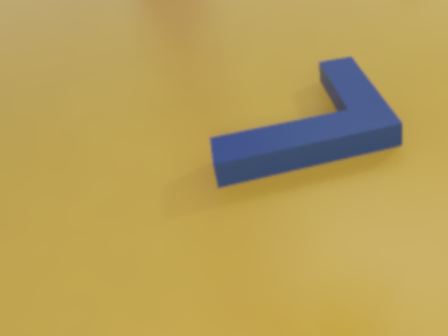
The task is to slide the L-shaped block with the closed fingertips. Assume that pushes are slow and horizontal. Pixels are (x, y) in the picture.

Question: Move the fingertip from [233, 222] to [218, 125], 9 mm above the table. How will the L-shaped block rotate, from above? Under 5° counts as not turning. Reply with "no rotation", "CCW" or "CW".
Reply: CW
